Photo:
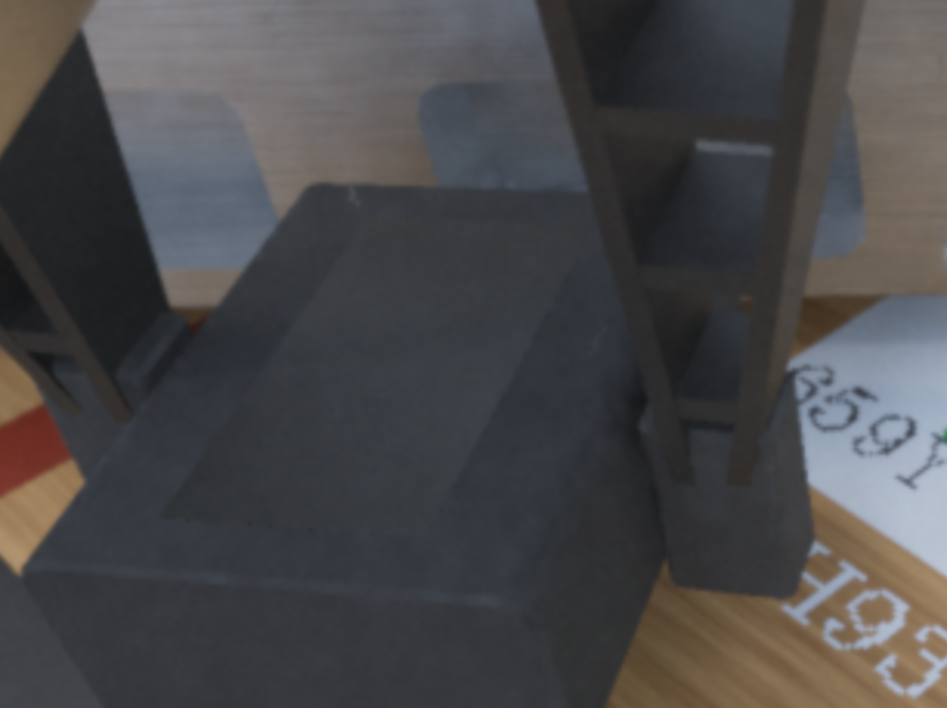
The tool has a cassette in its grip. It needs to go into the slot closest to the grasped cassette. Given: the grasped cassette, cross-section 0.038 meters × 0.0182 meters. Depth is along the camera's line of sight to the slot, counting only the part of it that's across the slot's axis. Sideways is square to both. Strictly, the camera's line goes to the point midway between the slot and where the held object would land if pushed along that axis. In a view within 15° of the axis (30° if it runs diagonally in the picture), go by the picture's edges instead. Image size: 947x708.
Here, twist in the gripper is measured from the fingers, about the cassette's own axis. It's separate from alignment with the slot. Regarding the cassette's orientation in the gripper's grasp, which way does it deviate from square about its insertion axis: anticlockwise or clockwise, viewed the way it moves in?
Anticlockwise
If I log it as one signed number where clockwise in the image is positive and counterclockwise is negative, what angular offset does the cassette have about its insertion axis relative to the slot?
-2°
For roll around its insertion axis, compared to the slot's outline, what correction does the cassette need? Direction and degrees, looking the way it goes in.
Clockwise 2°
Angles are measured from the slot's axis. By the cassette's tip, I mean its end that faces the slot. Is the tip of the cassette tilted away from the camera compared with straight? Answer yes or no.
no
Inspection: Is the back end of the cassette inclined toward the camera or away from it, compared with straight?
The back end is inclined 5° away from the camera.
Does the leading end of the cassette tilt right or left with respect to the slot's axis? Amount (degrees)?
Right, 7 degrees
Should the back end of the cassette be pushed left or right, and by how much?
Right, 7°
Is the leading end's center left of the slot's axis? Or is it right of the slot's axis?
Left
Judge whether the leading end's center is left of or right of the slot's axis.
Left
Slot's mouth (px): (646, 173)
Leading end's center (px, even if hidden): (529, 271)
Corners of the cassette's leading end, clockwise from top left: (301, 183), (715, 197), (750, 357), (364, 337)
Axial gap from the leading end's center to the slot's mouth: 16 mm
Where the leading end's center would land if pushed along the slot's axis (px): (566, 167)
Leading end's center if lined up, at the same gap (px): (614, 278)
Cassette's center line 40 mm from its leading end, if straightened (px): (406, 615)
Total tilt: 8 degrees
